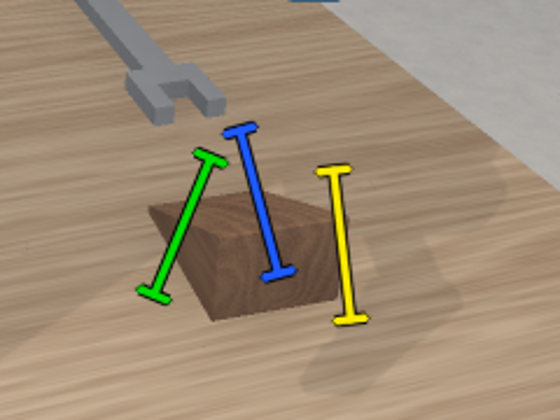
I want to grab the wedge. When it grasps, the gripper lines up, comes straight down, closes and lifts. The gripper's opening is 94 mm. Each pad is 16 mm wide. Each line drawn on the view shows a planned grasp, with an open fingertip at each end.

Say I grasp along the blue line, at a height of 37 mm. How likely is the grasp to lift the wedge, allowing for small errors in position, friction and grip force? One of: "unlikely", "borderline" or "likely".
unlikely
